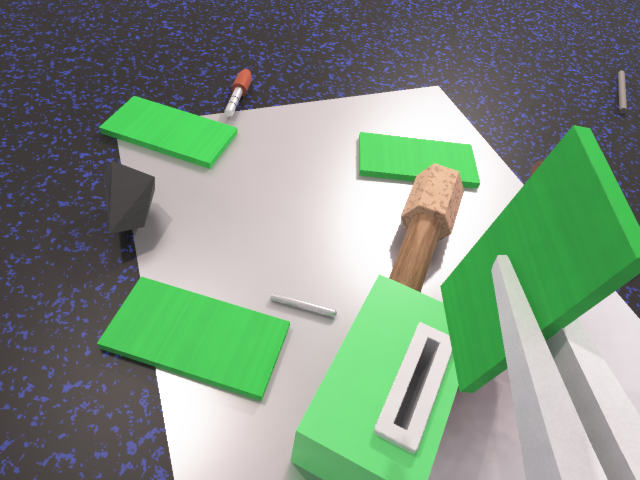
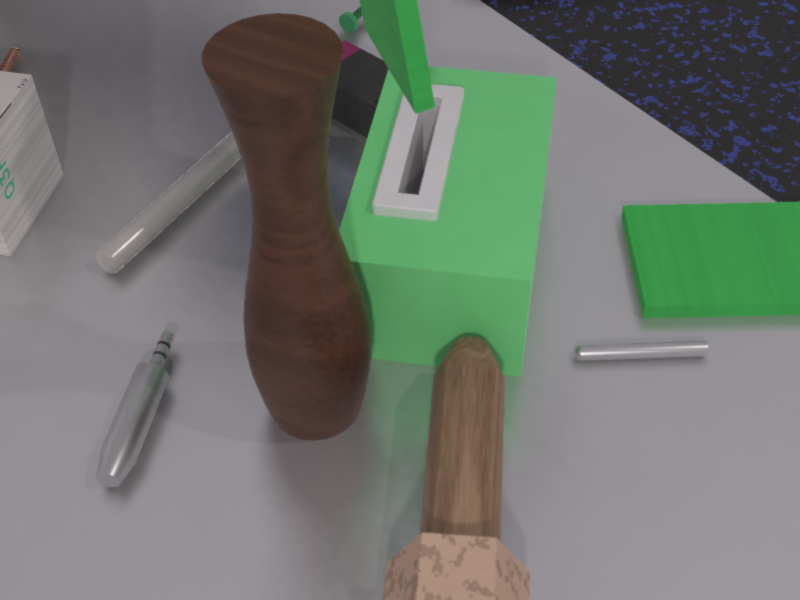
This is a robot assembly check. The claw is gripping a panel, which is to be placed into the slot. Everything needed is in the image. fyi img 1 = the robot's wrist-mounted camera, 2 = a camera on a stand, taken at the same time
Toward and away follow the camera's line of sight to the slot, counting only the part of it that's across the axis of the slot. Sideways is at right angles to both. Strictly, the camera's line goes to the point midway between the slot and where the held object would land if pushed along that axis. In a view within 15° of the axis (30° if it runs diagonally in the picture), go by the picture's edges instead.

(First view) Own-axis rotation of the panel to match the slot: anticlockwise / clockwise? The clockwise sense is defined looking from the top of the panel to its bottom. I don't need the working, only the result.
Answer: clockwise
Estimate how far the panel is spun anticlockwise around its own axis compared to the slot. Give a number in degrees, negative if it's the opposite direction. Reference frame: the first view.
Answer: 28
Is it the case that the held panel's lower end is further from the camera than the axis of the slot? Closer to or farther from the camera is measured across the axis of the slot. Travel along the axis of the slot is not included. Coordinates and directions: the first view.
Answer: yes
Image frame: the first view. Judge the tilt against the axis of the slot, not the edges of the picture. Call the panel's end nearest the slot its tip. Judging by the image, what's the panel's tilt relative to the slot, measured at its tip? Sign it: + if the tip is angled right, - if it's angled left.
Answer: -8°
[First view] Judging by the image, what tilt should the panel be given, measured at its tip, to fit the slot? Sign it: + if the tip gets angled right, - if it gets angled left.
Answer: 8°
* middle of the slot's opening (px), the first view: (418, 380)
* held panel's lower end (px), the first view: (455, 336)
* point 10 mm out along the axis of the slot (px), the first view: (425, 369)
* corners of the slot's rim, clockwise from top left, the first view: (428, 337), (440, 342), (407, 430), (393, 423)
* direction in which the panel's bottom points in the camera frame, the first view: [-0.23, 0.58, 0.78]
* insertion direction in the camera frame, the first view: [-0.10, 0.64, 0.76]
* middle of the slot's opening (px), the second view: (420, 142)
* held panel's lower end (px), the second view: (398, 67)
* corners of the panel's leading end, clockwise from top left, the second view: (365, 30), (383, 25), (435, 108), (415, 114)
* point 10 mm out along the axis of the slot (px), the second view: (420, 111)
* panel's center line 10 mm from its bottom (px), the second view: (392, 32)
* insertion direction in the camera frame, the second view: [0.01, 0.68, 0.74]
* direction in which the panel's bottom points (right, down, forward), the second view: [0.16, 0.69, 0.71]
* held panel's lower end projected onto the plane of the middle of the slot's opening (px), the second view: (400, 156)
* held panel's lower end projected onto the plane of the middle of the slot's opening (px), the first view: (433, 371)
